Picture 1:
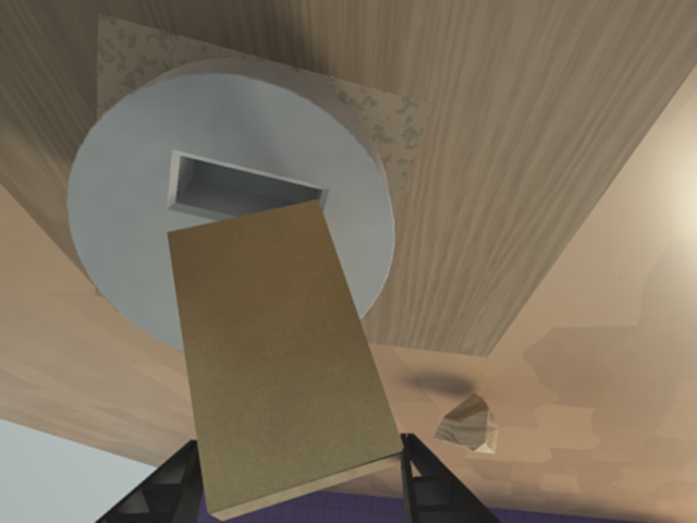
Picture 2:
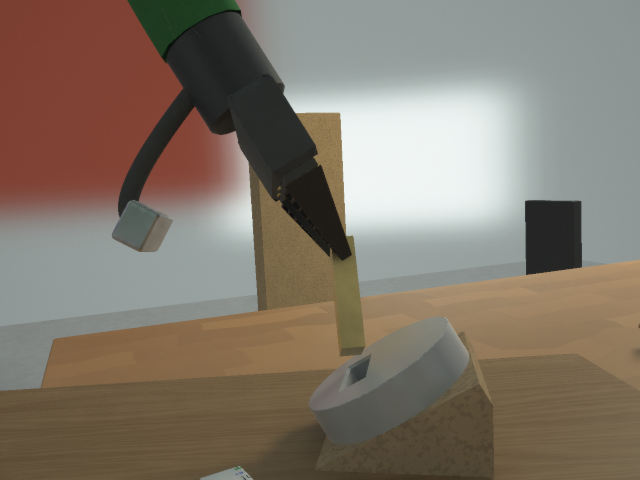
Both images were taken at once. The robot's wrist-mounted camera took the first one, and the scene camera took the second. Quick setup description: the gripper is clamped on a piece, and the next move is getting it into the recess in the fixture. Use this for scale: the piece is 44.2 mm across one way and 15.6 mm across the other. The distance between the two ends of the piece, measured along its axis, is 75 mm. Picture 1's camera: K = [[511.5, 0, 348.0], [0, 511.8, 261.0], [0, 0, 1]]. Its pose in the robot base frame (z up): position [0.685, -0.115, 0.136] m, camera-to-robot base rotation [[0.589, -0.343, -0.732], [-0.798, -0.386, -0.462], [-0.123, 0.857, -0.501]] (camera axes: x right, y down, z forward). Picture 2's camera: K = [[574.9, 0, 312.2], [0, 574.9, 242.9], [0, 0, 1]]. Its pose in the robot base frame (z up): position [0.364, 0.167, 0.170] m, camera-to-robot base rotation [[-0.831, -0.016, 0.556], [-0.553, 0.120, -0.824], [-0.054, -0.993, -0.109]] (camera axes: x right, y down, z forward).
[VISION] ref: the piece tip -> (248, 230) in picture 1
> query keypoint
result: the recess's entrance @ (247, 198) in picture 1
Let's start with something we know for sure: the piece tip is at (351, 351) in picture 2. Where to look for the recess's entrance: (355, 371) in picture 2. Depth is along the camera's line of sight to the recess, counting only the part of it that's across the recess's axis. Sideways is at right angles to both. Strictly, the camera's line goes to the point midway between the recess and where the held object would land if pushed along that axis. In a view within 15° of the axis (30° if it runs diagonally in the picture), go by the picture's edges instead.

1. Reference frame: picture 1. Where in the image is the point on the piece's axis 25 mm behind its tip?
(265, 300)
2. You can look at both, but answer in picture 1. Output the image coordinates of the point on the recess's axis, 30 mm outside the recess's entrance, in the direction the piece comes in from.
(228, 244)
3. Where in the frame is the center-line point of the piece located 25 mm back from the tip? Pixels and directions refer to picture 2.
(348, 315)
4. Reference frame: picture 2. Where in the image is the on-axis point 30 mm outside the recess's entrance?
(332, 334)
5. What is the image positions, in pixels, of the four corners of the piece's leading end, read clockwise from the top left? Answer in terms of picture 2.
(341, 348), (365, 346), (361, 354), (339, 356)
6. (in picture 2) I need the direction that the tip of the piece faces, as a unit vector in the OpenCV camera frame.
[0.08, 0.95, -0.30]
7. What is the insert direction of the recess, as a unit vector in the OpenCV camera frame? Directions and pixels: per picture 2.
[0.53, 0.85, 0.00]
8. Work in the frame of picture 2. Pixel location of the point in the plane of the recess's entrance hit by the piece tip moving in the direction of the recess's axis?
(361, 367)
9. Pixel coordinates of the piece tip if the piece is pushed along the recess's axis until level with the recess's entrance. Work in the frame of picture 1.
(254, 212)
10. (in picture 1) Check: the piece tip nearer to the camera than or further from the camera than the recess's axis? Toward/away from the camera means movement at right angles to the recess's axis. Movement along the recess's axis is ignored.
further
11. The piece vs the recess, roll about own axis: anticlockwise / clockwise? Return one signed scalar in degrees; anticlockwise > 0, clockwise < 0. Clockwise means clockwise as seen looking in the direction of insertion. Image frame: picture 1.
17
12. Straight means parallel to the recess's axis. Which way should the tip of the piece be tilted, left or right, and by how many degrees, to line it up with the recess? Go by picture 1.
Right, 27 degrees
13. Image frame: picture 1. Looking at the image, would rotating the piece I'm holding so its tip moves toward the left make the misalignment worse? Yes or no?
Yes
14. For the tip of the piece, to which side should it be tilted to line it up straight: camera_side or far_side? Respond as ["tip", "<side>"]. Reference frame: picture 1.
["tip", "far_side"]
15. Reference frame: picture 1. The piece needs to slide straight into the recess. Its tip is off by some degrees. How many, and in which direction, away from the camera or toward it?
19 degrees, toward the camera.
